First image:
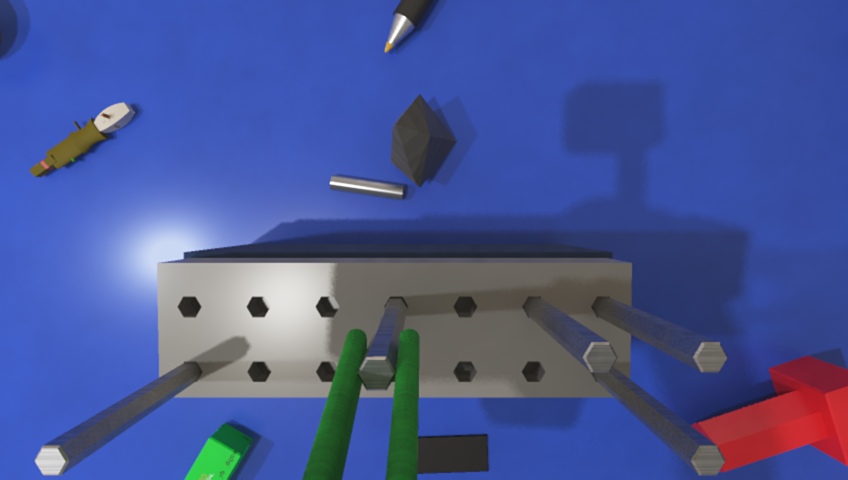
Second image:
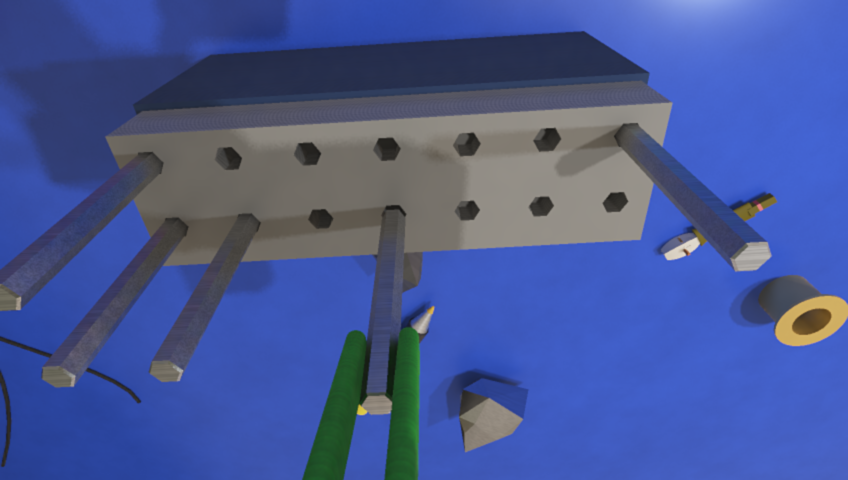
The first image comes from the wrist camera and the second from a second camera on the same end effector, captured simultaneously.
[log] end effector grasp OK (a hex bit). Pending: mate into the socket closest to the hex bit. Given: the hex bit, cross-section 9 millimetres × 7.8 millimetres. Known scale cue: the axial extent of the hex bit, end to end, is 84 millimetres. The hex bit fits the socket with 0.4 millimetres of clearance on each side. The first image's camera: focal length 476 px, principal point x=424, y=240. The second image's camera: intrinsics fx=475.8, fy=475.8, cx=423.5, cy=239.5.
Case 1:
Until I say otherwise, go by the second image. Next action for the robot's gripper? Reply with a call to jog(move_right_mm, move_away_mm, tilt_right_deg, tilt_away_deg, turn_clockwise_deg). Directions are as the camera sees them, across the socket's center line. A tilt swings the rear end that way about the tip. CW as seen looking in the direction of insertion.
jog(-0.1, 0.0, 0, 0, 0)
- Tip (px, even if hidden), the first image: x=395, y=307
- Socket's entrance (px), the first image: x=396, y=306
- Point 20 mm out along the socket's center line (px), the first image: x=393, y=316
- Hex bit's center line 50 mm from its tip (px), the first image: x=387, y=338
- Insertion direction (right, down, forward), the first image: [0.00, -0.04, 1.00]
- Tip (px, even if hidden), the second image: x=393, y=218
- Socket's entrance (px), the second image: x=393, y=214
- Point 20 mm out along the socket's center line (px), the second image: x=391, y=244
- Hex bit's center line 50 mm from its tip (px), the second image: x=386, y=306
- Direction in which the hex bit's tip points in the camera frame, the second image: [-0.01, -0.55, 0.83]
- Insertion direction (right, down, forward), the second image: [-0.02, -0.55, 0.83]
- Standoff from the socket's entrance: 2.4 mm
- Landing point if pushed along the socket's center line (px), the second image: x=394, y=214
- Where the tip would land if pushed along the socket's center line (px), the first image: x=396, y=306
